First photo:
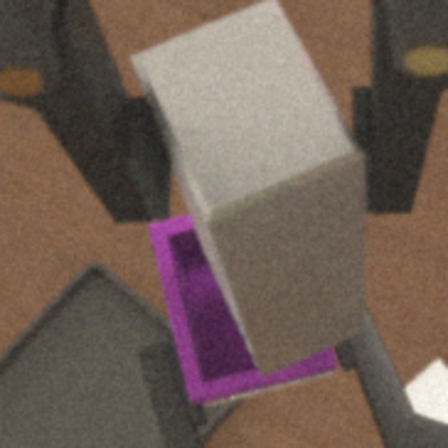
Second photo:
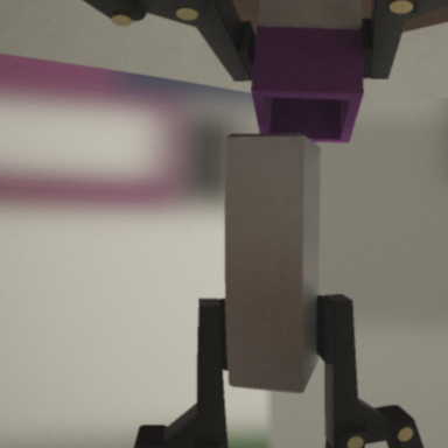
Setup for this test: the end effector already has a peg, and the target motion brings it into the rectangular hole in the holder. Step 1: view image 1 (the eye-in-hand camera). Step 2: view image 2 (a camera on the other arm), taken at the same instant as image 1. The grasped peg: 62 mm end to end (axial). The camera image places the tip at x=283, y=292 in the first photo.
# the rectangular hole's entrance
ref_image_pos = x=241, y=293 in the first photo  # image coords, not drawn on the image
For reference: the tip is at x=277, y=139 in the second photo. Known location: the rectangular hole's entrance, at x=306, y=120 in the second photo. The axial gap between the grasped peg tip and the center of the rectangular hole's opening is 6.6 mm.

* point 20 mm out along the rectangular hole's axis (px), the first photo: x=233, y=277
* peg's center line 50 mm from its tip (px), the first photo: x=252, y=149
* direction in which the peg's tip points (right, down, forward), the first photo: [0.04, 0.24, 0.97]
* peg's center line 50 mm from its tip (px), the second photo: x=276, y=332
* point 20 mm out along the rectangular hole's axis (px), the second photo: x=304, y=193
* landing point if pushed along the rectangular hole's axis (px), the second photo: x=278, y=116
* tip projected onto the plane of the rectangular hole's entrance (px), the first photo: x=284, y=297

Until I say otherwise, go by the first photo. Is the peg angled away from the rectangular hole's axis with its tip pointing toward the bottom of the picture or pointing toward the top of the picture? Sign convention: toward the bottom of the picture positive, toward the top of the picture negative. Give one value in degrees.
+13.3

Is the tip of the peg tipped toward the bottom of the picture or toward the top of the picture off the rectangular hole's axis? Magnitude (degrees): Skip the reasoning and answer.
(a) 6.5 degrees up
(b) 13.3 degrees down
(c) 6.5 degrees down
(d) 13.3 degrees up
b

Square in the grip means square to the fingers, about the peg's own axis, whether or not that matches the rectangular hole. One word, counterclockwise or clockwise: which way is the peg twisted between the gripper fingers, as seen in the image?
counterclockwise

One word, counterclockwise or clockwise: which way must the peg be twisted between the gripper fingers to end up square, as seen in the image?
clockwise

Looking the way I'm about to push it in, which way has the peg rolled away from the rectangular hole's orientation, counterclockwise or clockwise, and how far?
Counterclockwise, 10.7°.

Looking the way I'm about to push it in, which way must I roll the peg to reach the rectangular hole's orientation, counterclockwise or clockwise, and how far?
Clockwise, 10.7°.

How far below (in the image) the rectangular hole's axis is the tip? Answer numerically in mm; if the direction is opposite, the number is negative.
+0.7

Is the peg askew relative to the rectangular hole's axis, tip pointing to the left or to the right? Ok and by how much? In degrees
right, 3.7 degrees

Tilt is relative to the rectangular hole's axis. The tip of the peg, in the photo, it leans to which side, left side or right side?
right
